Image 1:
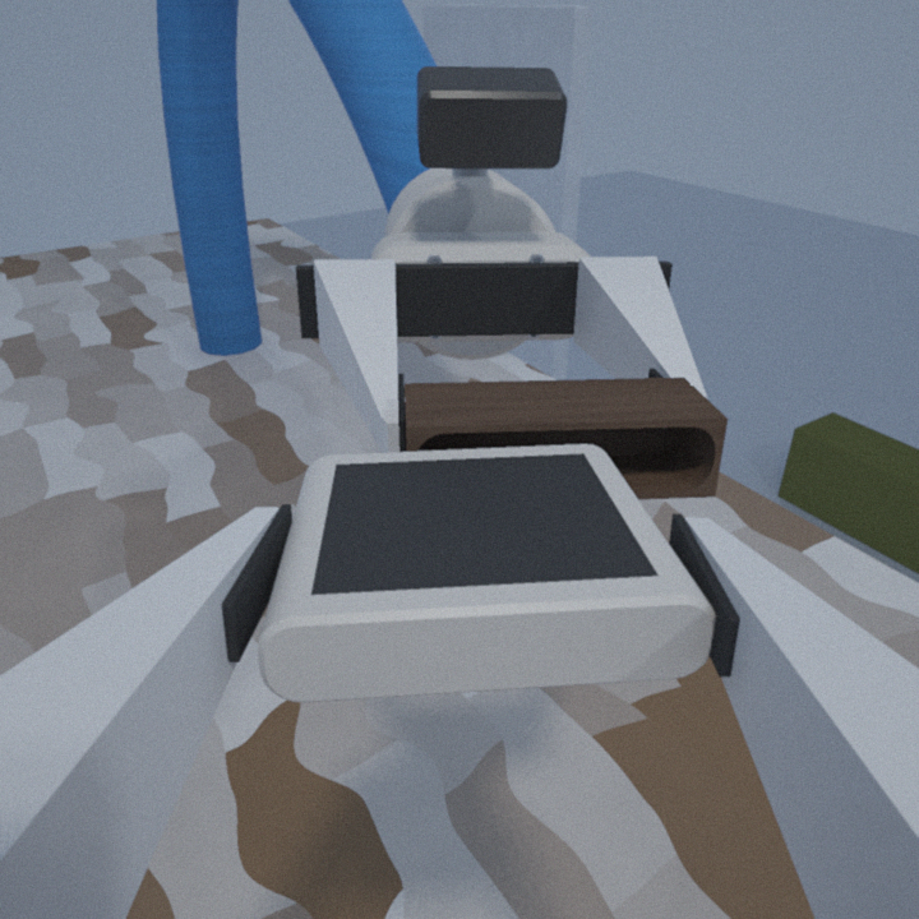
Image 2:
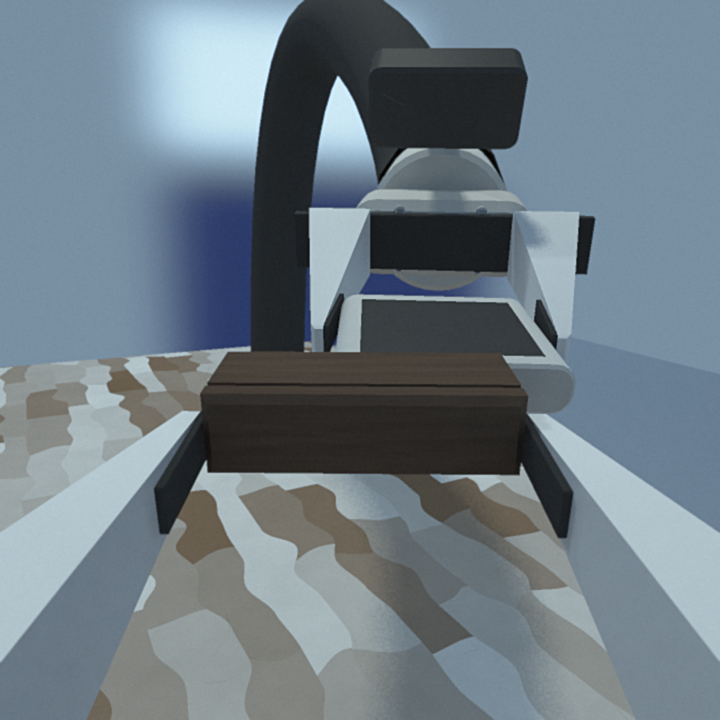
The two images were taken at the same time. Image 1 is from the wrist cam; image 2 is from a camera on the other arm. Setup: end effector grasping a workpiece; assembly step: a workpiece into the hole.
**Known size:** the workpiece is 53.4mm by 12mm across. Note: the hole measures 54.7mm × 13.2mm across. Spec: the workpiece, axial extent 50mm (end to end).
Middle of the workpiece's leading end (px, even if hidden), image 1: (459, 479)
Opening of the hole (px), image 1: (567, 463)
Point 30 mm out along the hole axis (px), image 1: (610, 553)
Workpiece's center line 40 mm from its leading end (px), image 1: (483, 605)
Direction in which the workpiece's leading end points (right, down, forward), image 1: [-0.08, -0.38, 0.92]
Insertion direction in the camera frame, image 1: [-0.08, -0.43, 0.90]
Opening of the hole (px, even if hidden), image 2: (363, 387)
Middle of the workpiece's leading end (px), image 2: (453, 388)
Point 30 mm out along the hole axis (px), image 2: (364, 343)
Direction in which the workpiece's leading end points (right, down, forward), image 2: [-0.01, 0.39, -0.92]
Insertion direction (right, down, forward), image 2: [-0.01, 0.34, -0.94]
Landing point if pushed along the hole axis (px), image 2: (455, 393)
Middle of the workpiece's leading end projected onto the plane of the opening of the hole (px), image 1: (458, 473)
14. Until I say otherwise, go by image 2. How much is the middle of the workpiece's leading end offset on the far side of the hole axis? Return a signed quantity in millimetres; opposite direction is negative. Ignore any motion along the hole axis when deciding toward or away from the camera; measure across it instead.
5.0
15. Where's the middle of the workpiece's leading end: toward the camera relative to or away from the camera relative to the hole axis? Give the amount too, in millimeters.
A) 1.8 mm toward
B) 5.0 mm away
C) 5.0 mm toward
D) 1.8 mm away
B
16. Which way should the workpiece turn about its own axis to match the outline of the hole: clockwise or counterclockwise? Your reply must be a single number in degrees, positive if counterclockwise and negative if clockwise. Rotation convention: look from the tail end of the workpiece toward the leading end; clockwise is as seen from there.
-1
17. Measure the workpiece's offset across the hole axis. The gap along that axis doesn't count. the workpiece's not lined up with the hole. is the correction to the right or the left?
to the left
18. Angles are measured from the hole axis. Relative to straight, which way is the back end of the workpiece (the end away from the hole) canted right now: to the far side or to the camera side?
Camera side
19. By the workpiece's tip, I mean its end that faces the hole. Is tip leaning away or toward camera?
away
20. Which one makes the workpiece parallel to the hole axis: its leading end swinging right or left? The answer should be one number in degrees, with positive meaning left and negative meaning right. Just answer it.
-1
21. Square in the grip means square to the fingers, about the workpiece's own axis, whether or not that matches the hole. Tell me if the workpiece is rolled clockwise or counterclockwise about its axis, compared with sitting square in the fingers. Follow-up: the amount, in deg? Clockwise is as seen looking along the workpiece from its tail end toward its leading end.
Counterclockwise, 2 degrees
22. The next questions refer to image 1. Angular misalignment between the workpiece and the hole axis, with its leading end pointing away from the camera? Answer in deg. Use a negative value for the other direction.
3
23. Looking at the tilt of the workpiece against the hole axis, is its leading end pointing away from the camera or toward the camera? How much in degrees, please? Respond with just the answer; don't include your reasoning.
Away, 3 degrees
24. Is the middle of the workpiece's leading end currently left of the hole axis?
Yes
